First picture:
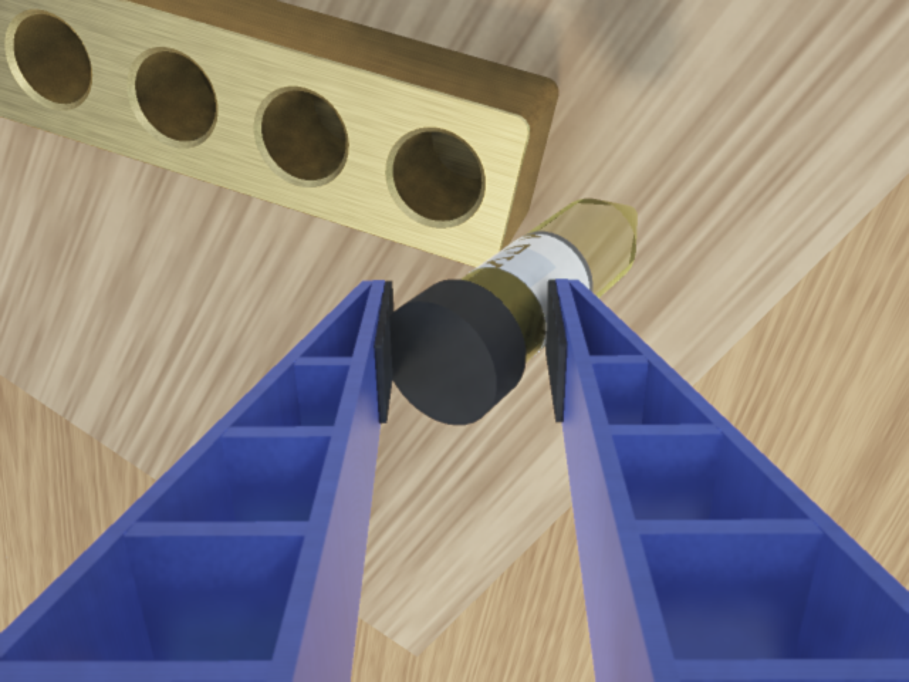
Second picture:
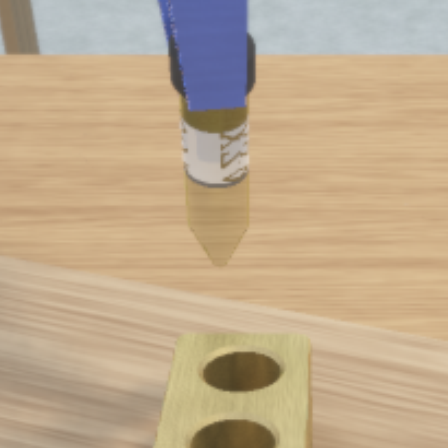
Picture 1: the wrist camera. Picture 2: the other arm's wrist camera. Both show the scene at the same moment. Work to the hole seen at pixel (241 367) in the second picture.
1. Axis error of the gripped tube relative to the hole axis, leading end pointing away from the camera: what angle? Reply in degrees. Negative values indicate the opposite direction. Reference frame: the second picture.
16.7
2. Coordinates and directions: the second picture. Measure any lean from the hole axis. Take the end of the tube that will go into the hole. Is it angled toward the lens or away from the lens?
Away from the lens
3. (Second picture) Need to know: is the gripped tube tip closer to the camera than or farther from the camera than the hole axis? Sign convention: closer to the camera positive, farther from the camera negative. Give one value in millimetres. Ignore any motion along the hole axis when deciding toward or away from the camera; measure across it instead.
-41
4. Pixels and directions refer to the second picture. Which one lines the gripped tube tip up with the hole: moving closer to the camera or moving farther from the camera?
Closer
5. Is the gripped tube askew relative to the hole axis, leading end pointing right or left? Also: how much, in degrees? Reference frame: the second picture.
1.9° left
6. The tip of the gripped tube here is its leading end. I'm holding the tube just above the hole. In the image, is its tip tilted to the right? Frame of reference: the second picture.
No
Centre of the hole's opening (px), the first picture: (434,179)
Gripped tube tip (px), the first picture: (627,215)
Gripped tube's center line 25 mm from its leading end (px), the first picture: (567,263)
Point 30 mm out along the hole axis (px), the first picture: (385,234)
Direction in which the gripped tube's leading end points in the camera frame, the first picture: [0.55, -0.43, 0.72]
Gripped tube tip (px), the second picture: (220,262)
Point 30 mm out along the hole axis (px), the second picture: (233,257)
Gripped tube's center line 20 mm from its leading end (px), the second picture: (217,203)
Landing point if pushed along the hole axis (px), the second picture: (222,289)
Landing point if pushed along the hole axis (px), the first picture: (633,199)
